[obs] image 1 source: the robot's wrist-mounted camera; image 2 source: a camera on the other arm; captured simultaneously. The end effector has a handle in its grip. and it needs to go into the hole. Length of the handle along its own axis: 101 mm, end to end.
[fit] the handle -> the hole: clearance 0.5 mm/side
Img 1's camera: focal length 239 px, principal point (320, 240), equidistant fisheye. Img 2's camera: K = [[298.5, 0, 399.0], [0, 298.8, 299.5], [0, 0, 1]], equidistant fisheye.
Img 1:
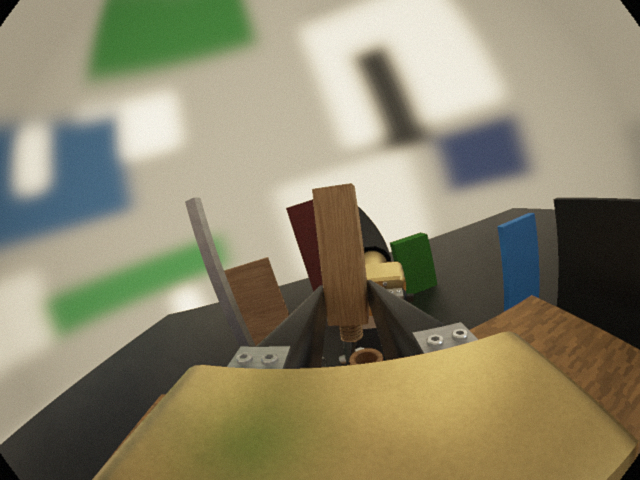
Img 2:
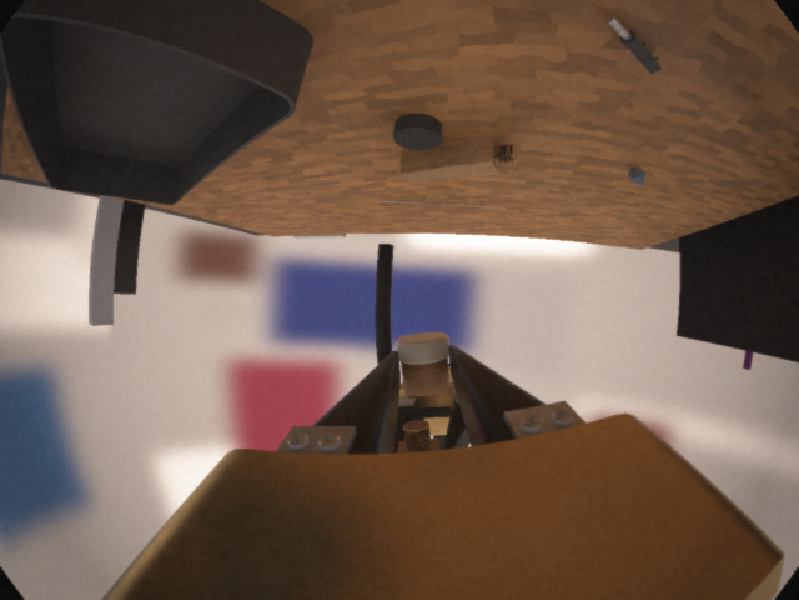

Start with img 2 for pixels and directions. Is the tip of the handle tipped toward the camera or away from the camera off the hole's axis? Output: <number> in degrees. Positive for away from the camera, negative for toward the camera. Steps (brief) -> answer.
Tip at (416, 425)
10 mm back along its center line: (417, 439)
If it were straight, that would be at (417, 439)
The difference has a component of 0.4 px toward the camera
At about 0.78 px/mm, that's 0.4 / 0.78 = 0.5 mm
Its rear end leans asin(0.5 / 10) = 3° that way, so its tip points away from the camera
Answer: 3
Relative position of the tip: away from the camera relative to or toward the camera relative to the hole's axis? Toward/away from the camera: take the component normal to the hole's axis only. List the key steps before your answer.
Img 2: tip at (416, 425), hole at (426, 388)
Img 1: tip at (351, 336), hole at (366, 357)
Let g be the gap along the axis, d the offset away from img 2's camera, and s the offset to the right in img 2
s ≈ -7.9 mm
In img 2 it looks 21.5 mm out along the axis: 0.94 g - 0.33 d - 0.01 s = 21.5
In img 1 it looks 16.0 mm out along the axis: 0.77 g - 0.63 d - 0.09 s = 16.0
Solving: g = 25.0 mm, d = 6.3 mm
Answer: Away
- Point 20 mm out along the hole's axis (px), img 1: (364, 337)
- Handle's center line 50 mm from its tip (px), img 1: (344, 268)
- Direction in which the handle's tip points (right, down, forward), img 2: [-0.10, -0.99, 0.02]
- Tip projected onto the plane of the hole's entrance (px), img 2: (412, 386)
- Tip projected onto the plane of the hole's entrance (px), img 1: (354, 363)
